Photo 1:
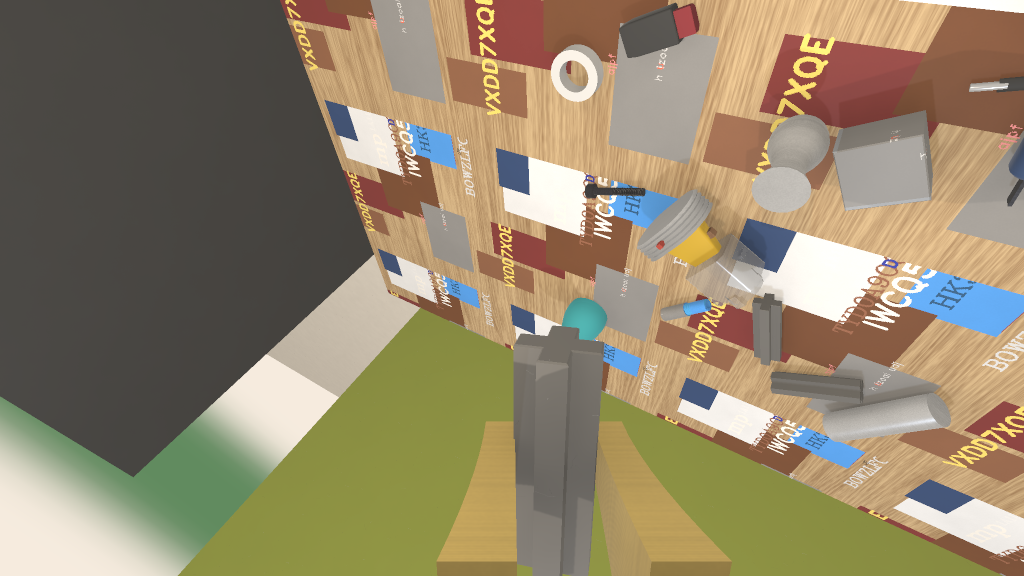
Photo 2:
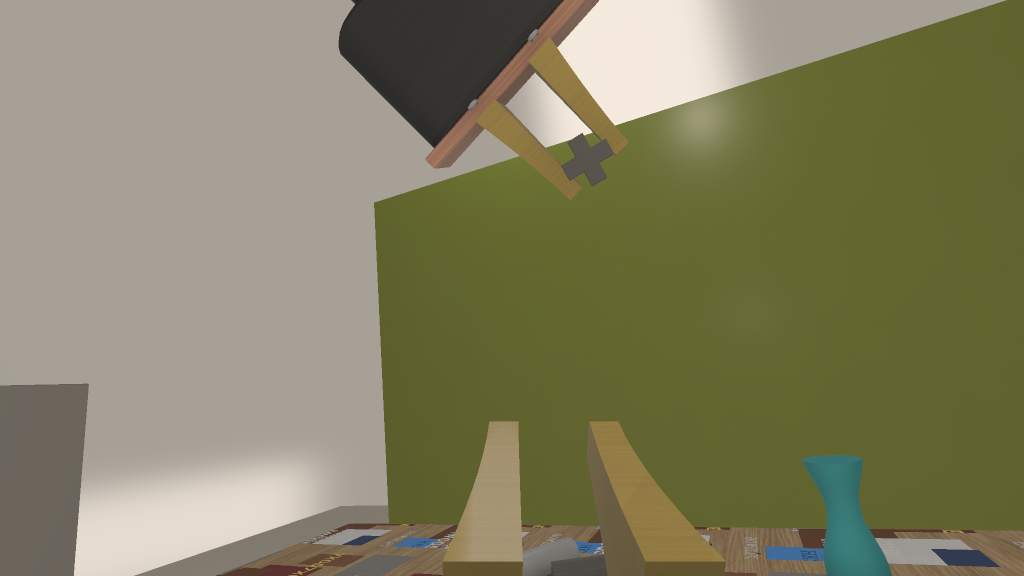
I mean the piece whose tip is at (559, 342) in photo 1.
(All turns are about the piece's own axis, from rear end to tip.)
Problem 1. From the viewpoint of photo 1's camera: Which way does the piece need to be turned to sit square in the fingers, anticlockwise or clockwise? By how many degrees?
anticlockwise, 14 degrees
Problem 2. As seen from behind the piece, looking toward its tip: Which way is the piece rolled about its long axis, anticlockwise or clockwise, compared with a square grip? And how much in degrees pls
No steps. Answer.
anticlockwise, 14 degrees
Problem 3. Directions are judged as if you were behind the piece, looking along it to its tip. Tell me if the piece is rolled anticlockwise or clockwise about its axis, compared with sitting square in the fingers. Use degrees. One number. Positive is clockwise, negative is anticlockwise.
-14
